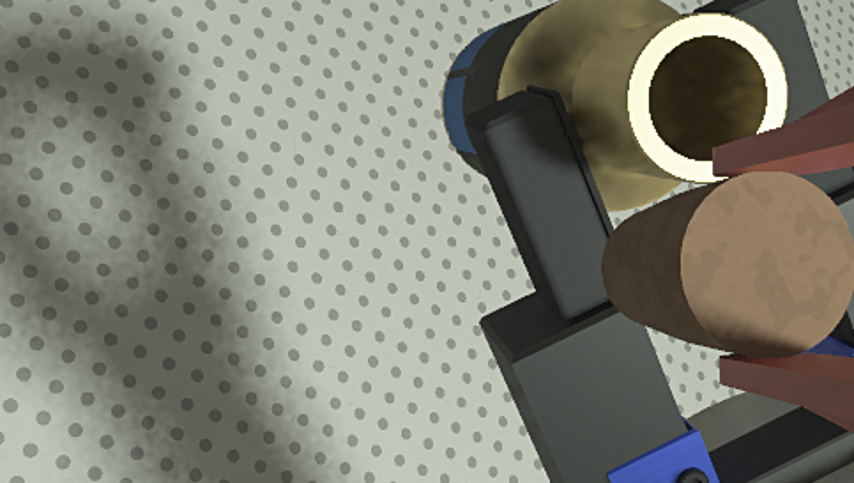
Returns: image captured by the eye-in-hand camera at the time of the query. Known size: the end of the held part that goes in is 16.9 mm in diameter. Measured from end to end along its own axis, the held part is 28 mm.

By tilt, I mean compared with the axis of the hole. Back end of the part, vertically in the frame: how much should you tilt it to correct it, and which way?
9°, down
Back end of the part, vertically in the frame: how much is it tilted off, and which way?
9°, up
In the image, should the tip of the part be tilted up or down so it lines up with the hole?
up
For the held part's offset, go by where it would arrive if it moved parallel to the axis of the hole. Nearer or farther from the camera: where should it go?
farther
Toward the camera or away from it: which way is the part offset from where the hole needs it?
Toward
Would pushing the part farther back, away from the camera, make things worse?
No
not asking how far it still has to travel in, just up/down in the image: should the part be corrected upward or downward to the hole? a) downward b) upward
b
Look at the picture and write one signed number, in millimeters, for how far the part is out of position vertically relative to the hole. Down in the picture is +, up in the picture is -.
+22.4 mm
